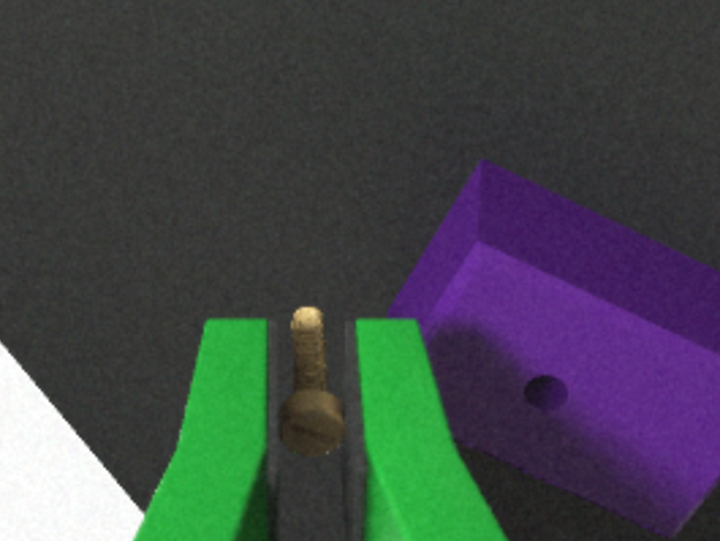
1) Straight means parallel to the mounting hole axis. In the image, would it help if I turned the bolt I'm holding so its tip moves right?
Yes
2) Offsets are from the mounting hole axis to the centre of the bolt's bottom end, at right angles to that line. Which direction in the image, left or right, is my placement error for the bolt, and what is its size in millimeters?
Left, 30.2 mm
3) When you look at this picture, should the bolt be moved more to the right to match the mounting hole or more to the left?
right
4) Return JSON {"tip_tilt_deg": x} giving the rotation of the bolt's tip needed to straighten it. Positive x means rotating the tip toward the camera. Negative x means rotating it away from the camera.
{"tip_tilt_deg": -2.8}
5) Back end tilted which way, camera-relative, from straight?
Away from the camera.
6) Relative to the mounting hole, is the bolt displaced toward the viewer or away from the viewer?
Toward the viewer
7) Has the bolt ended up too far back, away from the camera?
No
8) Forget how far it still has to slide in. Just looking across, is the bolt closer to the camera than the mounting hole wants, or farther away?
closer
